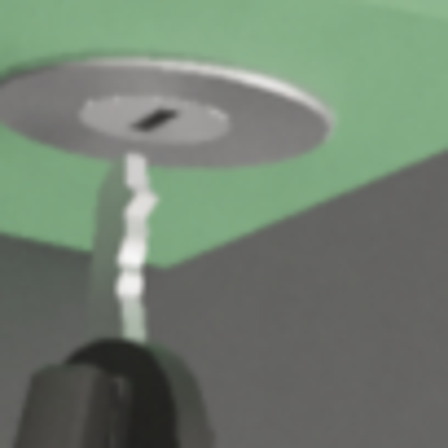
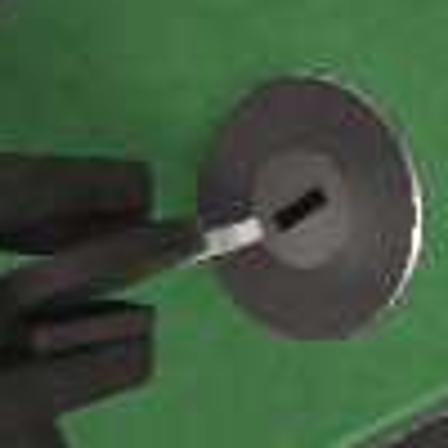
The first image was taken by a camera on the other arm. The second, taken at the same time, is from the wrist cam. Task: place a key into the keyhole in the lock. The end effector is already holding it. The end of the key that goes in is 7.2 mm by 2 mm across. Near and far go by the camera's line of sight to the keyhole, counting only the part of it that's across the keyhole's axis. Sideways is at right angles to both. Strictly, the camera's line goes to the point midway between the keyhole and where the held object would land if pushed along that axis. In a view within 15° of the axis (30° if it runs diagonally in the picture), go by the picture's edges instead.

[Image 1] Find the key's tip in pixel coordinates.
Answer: (129, 158)

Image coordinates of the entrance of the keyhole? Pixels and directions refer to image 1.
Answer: (153, 120)

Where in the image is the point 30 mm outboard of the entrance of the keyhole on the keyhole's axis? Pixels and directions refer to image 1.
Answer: (109, 424)

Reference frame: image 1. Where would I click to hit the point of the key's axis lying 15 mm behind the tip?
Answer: (118, 308)

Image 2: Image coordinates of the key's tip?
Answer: (258, 230)

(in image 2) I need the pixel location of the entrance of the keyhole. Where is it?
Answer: (300, 209)

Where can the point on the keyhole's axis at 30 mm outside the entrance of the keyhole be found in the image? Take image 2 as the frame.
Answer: (115, 237)

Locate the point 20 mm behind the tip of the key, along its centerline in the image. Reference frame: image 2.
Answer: (144, 261)

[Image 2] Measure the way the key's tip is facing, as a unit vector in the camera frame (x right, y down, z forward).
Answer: [0.56, -0.13, 0.82]

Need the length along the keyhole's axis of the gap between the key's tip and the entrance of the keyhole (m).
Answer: 0.0028

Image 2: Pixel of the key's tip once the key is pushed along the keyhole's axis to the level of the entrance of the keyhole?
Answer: (273, 227)

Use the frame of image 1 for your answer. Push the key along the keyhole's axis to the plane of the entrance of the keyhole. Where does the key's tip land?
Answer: (133, 131)

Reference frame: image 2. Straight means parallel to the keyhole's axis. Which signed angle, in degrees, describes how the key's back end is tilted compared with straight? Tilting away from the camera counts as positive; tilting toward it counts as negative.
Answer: -1.7°

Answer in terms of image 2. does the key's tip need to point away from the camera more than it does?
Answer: no

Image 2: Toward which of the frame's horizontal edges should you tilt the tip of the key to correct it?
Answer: Toward the bottom edge

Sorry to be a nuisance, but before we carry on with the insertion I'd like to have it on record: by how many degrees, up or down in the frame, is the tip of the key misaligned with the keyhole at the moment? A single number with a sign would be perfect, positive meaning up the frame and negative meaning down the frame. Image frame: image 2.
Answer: +3.5°

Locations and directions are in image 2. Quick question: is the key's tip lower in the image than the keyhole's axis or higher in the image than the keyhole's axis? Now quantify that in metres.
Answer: 0.0015 m lower

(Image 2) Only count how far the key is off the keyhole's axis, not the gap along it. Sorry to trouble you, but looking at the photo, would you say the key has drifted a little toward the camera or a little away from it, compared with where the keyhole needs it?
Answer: away

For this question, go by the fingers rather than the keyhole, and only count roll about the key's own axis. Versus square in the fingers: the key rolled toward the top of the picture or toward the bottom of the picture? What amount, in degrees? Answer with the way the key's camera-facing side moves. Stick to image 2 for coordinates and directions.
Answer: 23.6° up

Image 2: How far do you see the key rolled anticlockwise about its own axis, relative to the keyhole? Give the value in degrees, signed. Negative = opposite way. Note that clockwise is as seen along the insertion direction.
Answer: -9.1

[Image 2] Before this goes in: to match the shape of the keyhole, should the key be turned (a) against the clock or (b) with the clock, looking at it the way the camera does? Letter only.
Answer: a
